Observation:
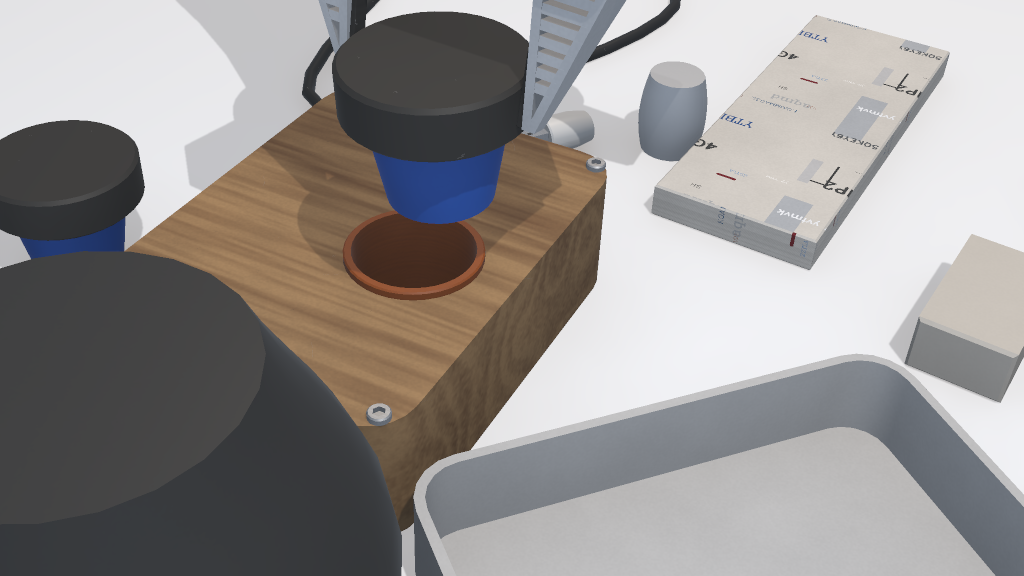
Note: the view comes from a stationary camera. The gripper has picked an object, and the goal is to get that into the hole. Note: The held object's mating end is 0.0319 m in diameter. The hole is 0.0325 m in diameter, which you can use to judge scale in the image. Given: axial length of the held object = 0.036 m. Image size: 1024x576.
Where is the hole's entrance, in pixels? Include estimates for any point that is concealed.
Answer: (414, 248)

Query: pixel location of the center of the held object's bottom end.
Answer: (441, 191)

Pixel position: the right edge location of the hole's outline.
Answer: (477, 248)

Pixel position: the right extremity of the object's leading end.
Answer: (495, 189)

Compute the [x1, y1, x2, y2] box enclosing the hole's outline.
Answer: [350, 212, 476, 287]

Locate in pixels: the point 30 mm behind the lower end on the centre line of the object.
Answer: (435, 80)

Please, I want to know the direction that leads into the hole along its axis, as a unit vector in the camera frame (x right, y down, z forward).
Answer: [-0.04, 0.78, 0.62]

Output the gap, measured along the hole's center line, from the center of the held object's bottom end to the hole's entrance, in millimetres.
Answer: 27 mm

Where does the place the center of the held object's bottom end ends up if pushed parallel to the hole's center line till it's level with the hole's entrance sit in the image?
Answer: (441, 279)

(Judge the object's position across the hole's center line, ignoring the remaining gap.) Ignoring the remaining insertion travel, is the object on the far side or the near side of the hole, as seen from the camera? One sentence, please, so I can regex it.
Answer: It is on the near side.

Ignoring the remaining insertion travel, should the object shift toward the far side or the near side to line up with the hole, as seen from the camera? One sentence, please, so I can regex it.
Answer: It should shift toward the far side.

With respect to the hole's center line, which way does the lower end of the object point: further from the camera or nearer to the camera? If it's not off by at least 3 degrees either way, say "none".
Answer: none

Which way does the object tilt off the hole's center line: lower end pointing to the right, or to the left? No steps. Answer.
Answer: right

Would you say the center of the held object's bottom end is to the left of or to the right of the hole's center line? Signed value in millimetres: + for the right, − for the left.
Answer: +7

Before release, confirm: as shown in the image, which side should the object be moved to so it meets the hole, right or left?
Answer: Left
